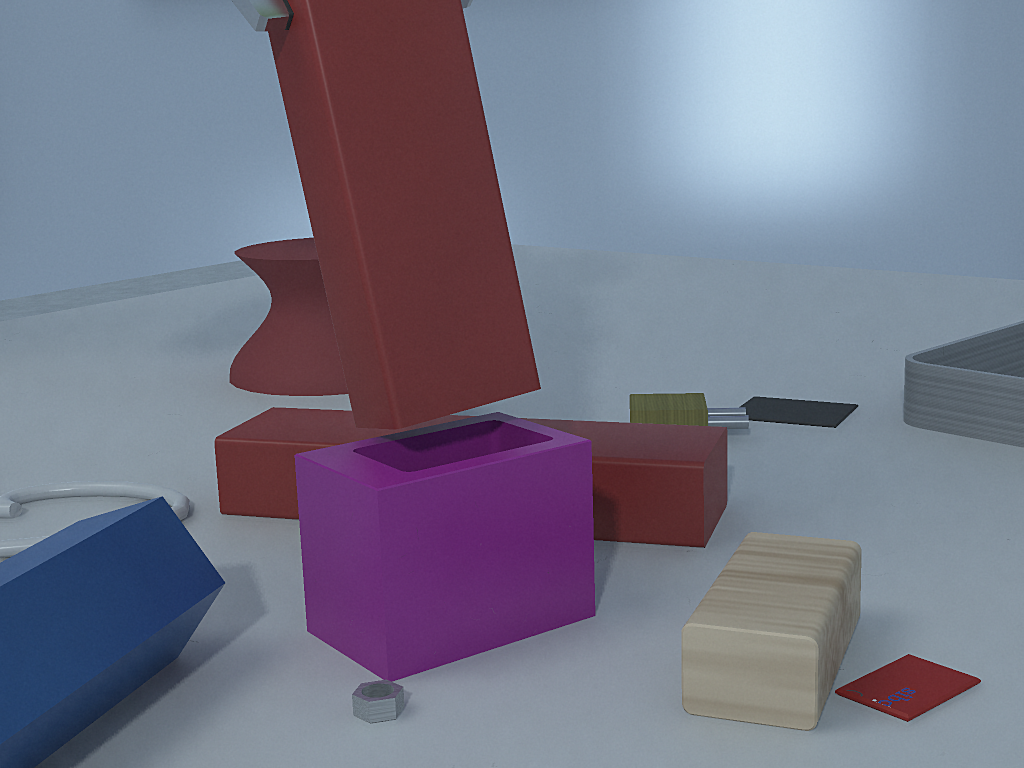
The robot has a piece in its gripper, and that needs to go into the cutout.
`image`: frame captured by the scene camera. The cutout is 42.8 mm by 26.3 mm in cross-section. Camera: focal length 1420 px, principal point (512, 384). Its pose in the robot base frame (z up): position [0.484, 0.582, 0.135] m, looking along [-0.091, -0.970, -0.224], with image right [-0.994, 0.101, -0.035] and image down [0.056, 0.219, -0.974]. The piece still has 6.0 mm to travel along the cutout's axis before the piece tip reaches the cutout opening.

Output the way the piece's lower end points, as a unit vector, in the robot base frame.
[-0.16, 0.12, -0.98]

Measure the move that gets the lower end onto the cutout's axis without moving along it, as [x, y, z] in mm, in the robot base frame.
[-0.3, 12.8, 0.0]

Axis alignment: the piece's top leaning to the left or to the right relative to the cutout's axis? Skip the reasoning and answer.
Left

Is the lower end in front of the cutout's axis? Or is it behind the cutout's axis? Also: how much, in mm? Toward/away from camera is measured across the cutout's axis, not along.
12.8 mm behind

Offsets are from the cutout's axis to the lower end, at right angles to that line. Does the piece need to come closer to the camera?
Yes.

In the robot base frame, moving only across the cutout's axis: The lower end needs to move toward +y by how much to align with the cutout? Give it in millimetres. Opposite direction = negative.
12.8

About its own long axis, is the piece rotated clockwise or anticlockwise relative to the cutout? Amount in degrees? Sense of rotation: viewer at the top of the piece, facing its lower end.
3.9 deg clockwise

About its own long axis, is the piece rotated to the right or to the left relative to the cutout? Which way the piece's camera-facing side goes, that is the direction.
Left

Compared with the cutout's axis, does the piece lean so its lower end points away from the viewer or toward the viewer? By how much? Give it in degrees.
6.8 deg toward

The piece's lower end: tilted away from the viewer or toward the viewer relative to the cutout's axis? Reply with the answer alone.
Toward

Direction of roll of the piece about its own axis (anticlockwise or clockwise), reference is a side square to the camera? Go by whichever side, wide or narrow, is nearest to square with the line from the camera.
Anticlockwise
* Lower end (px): (448, 407)
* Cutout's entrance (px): (453, 444)
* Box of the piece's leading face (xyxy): [353, 388, 544, 429]
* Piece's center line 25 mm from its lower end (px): (427, 309)
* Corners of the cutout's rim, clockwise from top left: (348, 450), (494, 419), (557, 438), (407, 473)
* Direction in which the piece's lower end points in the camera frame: [0.20, 0.97, 0.11]
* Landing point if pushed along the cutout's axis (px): (449, 431)
